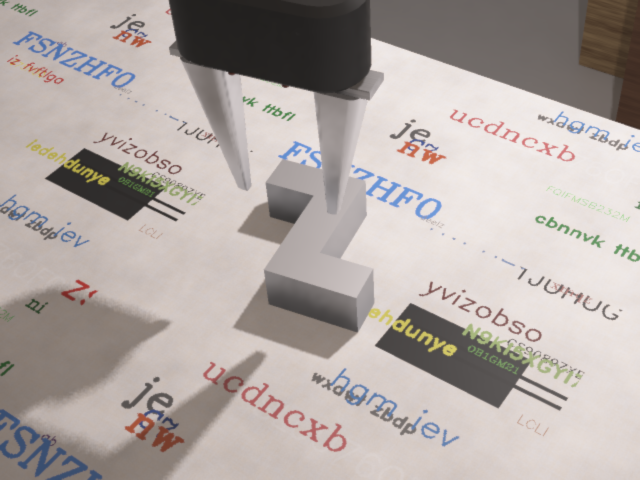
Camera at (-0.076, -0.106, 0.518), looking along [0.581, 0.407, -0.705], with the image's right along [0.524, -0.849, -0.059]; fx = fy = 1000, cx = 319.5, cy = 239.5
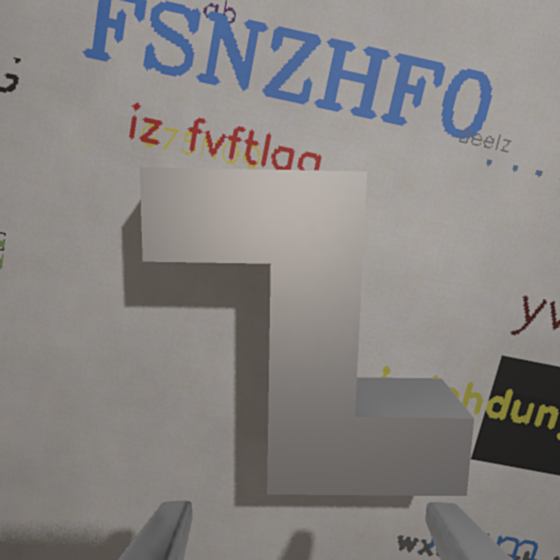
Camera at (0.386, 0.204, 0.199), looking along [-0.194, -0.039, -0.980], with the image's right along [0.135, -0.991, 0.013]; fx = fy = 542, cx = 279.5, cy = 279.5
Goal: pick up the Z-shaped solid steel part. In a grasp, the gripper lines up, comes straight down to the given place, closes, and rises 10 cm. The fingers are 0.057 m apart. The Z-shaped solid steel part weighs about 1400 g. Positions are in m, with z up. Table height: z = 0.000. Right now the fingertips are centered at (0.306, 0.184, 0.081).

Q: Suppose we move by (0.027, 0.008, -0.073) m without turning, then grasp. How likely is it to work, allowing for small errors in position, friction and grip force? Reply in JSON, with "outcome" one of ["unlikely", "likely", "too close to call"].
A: {"outcome": "likely"}

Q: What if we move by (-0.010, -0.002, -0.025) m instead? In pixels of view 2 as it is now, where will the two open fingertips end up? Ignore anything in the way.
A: (208, 490) and (402, 491)

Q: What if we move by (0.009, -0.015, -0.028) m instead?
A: (259, 432) and (454, 433)

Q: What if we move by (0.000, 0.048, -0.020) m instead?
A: (28, 445) and (235, 447)

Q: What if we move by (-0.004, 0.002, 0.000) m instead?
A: (183, 526) and (415, 527)

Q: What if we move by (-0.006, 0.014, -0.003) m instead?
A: (136, 520) and (363, 521)
